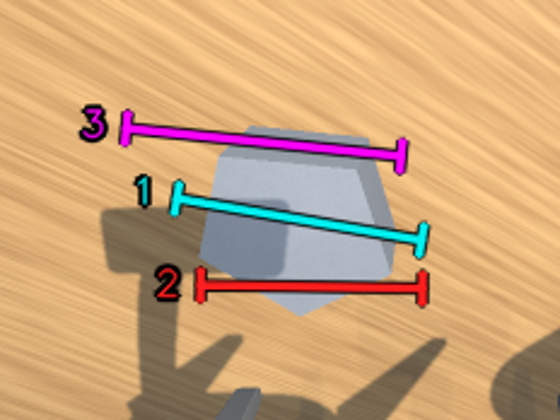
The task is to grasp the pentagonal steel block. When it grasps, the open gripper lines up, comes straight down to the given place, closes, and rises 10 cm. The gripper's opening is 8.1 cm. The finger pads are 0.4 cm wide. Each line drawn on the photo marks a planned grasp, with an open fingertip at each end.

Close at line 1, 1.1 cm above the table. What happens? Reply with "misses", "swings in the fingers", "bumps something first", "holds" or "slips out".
holds
